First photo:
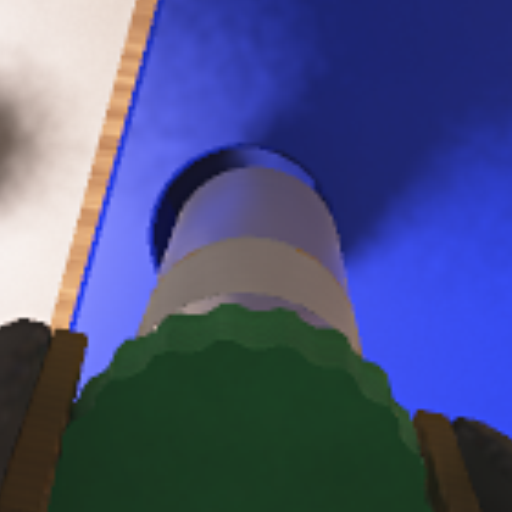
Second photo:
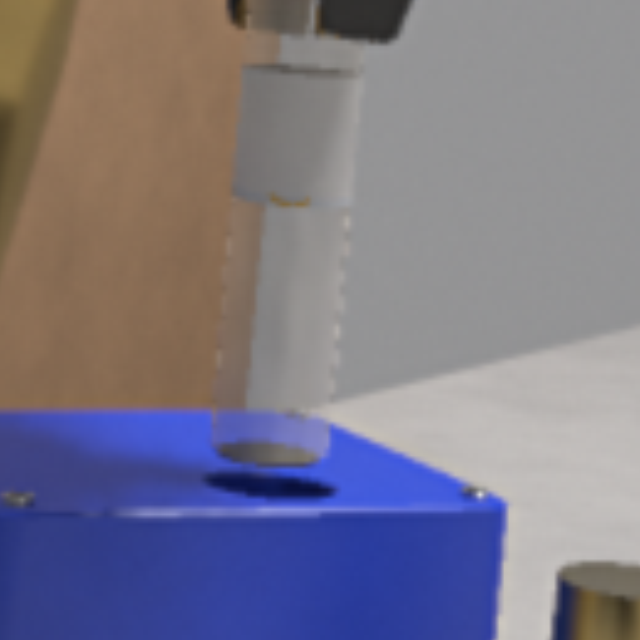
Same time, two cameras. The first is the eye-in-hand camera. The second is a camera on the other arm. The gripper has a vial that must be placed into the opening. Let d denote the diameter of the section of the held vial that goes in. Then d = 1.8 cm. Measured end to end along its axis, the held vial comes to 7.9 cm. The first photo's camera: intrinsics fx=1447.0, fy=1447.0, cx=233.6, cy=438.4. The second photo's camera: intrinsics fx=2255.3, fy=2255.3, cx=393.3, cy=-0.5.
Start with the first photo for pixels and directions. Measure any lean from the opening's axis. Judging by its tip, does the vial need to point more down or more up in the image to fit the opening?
up
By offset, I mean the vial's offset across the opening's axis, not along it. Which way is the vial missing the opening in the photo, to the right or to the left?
It's missing it to the right.
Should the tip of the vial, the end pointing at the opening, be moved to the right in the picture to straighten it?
No
